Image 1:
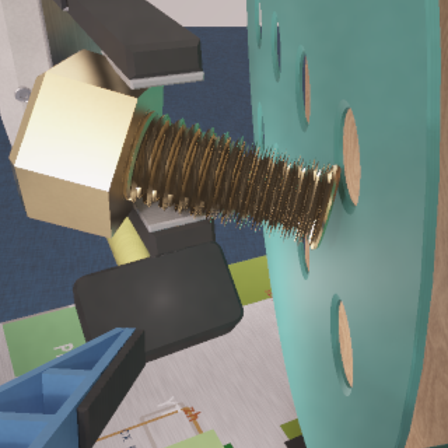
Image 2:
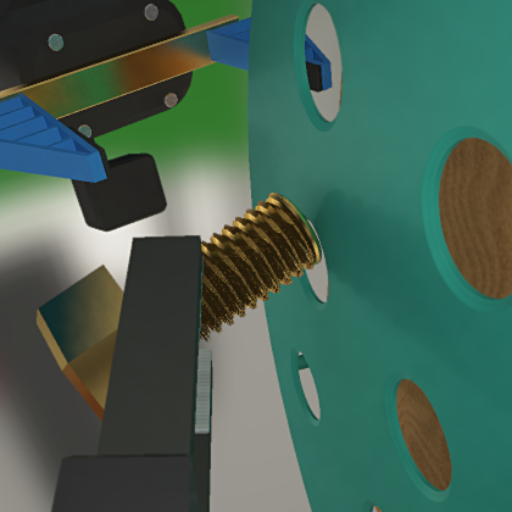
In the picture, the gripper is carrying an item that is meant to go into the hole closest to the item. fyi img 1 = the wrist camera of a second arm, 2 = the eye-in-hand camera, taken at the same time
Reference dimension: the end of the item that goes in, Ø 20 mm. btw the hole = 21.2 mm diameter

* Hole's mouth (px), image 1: (345, 157)
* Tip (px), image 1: (328, 207)
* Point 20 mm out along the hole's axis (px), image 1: (249, 163)
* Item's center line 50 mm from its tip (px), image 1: (94, 142)
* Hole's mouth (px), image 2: (308, 262)
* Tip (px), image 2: (297, 227)
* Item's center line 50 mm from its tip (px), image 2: (116, 353)
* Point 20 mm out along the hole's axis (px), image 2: (230, 281)
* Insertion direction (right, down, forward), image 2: [0.96, -0.24, 0.14]
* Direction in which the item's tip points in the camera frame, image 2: [0.81, -0.57, 0.11]
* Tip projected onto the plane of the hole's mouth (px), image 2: (311, 224)
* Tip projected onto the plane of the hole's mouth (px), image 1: (344, 206)
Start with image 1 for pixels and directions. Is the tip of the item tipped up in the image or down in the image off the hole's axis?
Down
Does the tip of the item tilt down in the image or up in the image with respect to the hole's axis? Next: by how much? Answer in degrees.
Down, 20°
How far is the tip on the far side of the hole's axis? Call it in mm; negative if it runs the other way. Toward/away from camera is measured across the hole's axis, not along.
5
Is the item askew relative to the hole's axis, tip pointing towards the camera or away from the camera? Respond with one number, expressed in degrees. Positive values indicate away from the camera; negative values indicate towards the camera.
-7
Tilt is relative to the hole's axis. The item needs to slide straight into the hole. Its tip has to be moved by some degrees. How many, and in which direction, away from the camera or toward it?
7 degrees, away from the camera.
